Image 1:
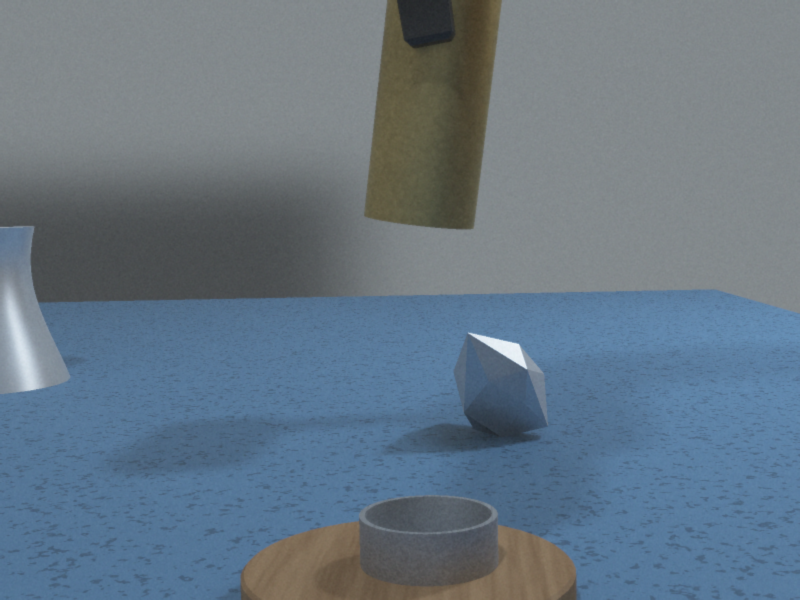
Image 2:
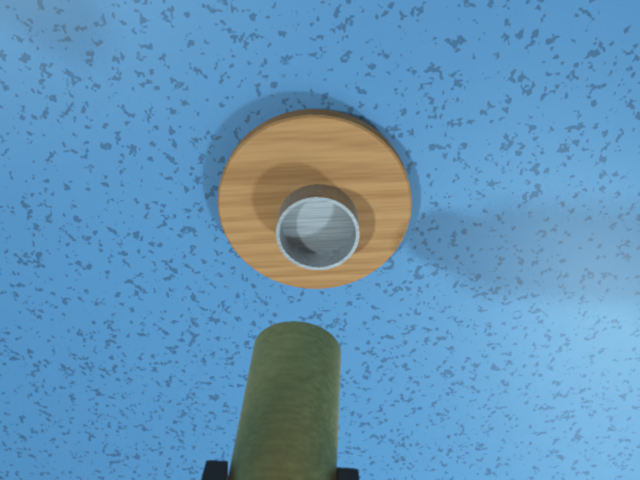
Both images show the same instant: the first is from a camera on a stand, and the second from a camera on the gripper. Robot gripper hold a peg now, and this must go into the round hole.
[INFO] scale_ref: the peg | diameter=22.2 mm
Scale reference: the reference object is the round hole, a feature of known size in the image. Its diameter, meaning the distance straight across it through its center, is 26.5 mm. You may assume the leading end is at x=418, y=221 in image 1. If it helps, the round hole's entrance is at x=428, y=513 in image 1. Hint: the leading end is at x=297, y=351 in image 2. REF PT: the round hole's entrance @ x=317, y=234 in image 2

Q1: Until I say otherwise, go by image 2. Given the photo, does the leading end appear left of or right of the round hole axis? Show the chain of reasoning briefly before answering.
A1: Leading end at x=297, y=351, round hole at x=317, y=234
Gap along the axis ≈ 60.8 mm
Pushed straight in, it lands at x=305, y=234
Its miss has a component of 12.0 px left
Scale that way ≈ 2.9 px/mm
Offset = 12.0 / 2.9 = 4.1 mm
Answer: Left
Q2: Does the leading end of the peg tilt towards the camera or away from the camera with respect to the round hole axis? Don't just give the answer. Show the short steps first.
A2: Leading end at x=297, y=351
30 mm back along its center line: x=284, y=461
If it were straight, that would be at x=290, y=448
The difference has a component of 13.9 px away from the camera
At about 3.25 px/mm, that's 13.9 / 3.25 = 4.3 mm
Its rear end leans asin(4.3 / 30) = 8° that way, so its leading end points towards the camera
Answer: Towards
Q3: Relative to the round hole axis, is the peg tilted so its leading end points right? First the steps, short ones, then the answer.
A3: Leading end at x=297, y=351
30 mm back along its center line: x=284, y=461
If it were straight, that would be at x=290, y=448
The difference has a component of 5.4 px left
At about 4.79 px/mm, that's 5.4 / 4.79 = 1.1 mm
Its rear end leans asin(1.1 / 30) = 2° that way, so its leading end points right
Answer: Yes
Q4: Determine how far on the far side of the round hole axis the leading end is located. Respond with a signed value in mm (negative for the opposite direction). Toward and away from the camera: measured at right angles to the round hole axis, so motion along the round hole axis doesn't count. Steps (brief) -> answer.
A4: Image 2: leading end at x=297, y=351, round hole at x=317, y=234
Image 1: leading end at x=418, y=221, round hole at x=428, y=513
Let g be the gap along the axis, d the offset away from image 2's camera, and s the offset to the right in image 2
s ≈ -4.2 mm
In image 2 it looks 29.7 mm out along the axis: 0.49 g + 0.87 d + 0.02 s = 29.7
In image 1 it looks 57.3 mm out along the axis: 0.96 g - 0.04 d + 0.27 s = 57.3
Solving: g = 60.9 mm, d = 0.0 mm
Answer: 0.0
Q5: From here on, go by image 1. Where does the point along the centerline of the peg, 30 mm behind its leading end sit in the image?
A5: x=436, y=69
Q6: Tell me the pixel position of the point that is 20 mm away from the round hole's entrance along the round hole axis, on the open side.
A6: x=426, y=418
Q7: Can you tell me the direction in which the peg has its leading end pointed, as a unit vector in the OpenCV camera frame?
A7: [-0.11, 0.98, 0.15]
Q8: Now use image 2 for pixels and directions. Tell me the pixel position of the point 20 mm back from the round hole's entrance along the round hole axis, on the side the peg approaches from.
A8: x=316, y=266
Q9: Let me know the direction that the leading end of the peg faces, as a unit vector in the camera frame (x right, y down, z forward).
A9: [0.06, -0.61, 0.79]
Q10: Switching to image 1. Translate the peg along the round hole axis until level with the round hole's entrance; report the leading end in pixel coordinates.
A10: x=424, y=519
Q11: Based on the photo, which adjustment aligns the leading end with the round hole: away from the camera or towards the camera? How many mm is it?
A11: Away, 4.1 mm
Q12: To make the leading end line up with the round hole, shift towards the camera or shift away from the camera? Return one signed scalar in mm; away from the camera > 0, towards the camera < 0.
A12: 4.1
